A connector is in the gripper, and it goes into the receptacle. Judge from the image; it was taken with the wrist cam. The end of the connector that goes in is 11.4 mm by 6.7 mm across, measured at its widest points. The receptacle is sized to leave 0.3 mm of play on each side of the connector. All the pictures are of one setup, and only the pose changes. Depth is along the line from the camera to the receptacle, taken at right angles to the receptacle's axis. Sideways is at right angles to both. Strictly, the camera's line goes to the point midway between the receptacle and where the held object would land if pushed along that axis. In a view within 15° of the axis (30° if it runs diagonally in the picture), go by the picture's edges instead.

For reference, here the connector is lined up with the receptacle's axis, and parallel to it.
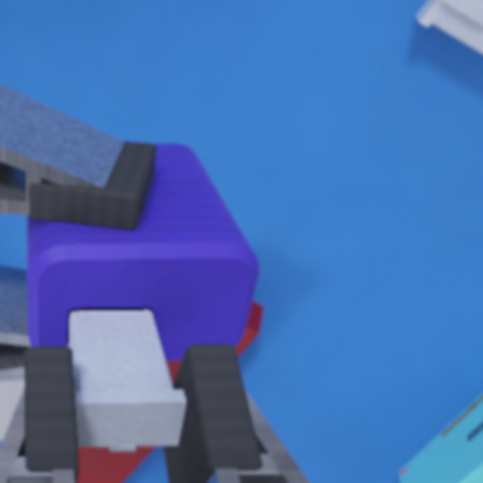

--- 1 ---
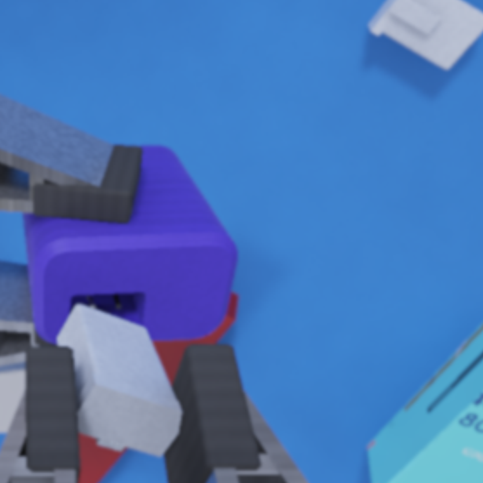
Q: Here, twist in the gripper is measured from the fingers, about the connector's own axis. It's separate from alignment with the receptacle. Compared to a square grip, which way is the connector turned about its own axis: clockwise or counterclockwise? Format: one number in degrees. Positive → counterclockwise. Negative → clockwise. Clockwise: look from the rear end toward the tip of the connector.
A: -25
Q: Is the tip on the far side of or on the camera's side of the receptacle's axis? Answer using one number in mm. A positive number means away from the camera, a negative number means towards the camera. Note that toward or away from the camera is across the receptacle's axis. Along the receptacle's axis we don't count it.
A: -3.9
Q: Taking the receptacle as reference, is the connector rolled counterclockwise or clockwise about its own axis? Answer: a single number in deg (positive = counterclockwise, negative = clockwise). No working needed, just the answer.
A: -25
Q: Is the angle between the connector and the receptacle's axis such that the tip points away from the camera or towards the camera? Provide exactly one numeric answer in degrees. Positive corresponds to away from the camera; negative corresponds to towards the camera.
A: 3
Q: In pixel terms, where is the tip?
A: (101, 333)
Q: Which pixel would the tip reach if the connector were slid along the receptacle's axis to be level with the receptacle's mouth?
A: (91, 295)

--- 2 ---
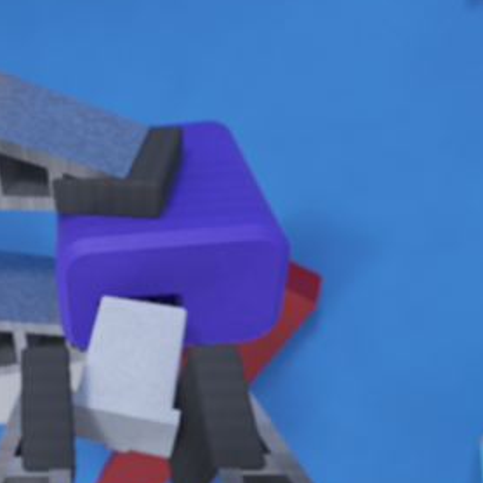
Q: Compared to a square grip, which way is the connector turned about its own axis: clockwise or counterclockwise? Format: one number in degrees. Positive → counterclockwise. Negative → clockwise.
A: 2
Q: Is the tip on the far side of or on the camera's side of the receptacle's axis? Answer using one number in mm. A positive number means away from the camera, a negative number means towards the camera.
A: -1.8
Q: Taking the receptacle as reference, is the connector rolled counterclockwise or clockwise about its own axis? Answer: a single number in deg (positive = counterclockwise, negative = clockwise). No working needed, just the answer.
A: -6
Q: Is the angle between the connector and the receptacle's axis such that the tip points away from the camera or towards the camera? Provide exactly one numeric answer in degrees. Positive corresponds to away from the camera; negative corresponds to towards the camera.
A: -6
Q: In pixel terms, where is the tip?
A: (141, 317)
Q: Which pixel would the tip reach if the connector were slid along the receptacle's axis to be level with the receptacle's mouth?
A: (140, 306)

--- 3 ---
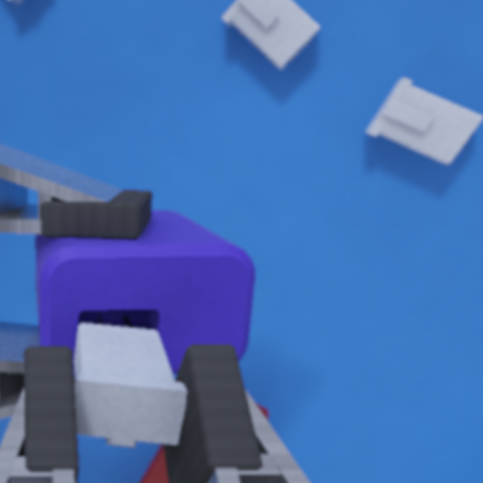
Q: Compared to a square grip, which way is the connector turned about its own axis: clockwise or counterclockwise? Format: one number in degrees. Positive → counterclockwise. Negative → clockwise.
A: -5
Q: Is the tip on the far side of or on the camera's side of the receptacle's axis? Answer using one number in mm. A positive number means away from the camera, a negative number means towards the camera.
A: 0.9
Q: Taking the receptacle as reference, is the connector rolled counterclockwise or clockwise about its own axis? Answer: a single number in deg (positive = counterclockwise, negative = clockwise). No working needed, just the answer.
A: -6
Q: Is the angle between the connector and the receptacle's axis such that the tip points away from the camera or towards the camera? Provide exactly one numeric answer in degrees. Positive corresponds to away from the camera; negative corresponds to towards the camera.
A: -2
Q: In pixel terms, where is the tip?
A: (115, 347)
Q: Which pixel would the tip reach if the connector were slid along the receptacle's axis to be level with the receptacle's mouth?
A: (113, 341)

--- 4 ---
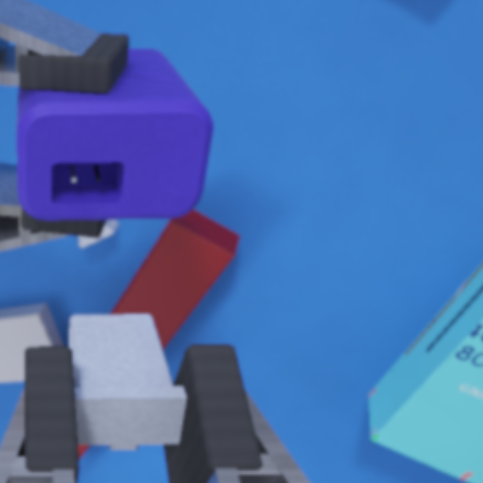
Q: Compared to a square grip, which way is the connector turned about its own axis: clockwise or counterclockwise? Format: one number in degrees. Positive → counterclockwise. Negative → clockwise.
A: 0
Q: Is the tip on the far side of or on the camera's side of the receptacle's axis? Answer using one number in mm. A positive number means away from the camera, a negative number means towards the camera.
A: 11.7
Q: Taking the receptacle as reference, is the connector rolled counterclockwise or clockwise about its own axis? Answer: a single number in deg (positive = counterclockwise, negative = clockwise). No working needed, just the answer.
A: 0
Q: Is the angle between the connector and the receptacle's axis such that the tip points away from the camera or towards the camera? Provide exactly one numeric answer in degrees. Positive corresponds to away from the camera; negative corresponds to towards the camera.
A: 3
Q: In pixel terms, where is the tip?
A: (109, 333)
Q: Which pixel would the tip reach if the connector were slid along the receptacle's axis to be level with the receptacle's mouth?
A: (93, 245)

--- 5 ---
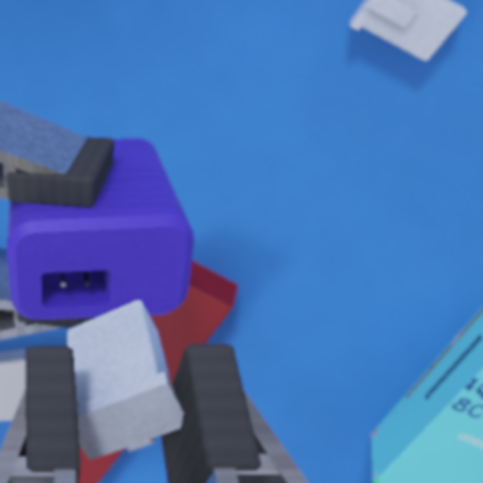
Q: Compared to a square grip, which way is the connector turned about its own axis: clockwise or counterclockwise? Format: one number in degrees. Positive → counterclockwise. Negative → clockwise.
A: 28
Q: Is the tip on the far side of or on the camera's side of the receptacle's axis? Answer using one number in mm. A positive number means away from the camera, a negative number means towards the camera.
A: -5.1
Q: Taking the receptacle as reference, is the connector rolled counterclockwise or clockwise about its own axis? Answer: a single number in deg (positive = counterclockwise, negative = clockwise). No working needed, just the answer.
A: 26
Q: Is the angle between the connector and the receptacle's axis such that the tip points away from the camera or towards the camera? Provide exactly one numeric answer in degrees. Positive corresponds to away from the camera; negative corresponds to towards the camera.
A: 2
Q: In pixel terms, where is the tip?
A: (112, 331)
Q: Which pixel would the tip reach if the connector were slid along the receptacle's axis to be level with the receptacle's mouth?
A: (99, 259)

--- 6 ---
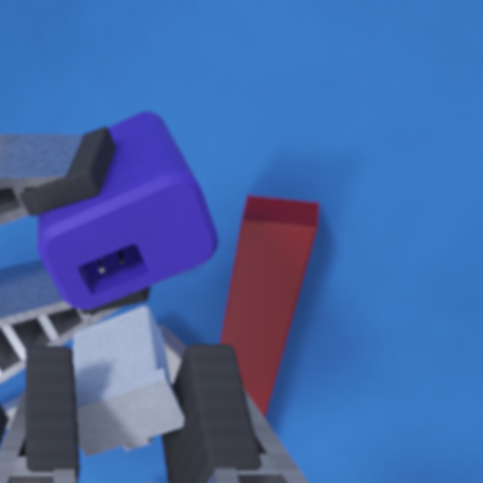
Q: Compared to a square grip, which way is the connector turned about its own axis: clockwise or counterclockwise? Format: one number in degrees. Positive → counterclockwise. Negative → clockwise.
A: 26
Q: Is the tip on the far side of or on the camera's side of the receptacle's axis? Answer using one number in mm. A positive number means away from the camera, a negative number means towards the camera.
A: -7.0
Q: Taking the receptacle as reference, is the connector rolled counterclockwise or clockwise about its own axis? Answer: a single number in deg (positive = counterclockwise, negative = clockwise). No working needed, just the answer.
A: 1
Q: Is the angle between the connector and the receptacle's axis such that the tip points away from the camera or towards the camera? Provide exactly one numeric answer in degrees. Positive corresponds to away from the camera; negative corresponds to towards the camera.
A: 6
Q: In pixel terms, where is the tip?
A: (118, 337)
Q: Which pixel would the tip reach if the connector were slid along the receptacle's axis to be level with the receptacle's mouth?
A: (100, 239)

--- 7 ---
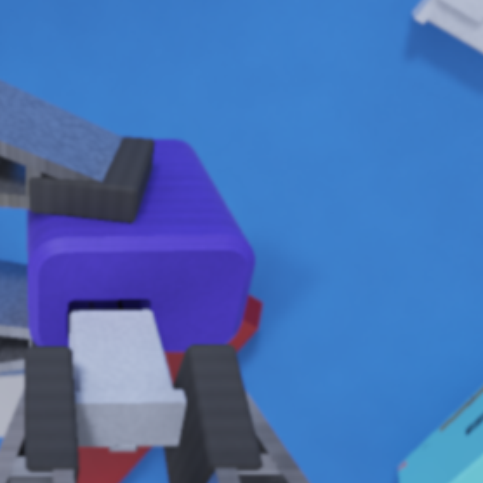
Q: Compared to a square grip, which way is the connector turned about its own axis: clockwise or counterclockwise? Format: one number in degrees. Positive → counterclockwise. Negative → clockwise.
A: 0
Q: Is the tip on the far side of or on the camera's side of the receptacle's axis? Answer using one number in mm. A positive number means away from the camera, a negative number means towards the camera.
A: 0.0
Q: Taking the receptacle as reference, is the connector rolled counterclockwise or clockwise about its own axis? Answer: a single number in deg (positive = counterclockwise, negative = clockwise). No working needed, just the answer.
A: 0
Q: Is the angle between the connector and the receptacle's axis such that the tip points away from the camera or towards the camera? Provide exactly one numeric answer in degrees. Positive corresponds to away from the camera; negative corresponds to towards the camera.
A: 0
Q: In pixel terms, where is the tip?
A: (110, 329)
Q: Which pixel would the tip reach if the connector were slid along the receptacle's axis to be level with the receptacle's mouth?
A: (108, 320)
